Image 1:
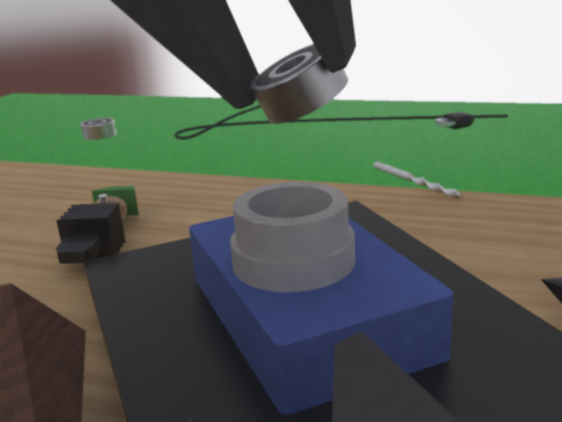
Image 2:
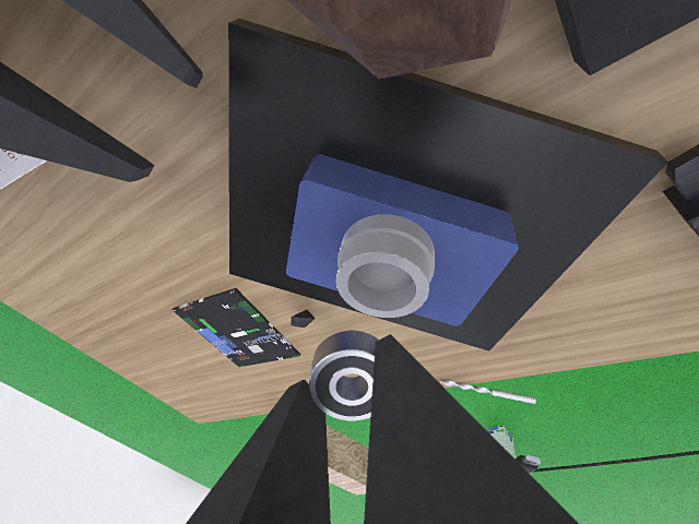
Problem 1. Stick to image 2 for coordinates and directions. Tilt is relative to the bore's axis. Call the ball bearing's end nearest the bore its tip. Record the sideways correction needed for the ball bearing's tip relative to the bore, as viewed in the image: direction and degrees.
Right, 8°

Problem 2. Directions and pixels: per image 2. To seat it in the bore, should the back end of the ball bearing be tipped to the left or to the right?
left

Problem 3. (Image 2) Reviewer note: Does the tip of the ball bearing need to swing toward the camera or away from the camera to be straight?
The tip needs to swing 24° toward the camera.

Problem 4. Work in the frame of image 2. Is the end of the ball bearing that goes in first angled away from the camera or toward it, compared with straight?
away

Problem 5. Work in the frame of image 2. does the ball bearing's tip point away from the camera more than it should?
yes

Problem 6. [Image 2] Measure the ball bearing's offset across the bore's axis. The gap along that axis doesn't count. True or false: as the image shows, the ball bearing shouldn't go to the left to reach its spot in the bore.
True

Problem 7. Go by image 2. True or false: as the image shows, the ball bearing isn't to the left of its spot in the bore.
False

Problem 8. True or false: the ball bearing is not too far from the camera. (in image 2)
False
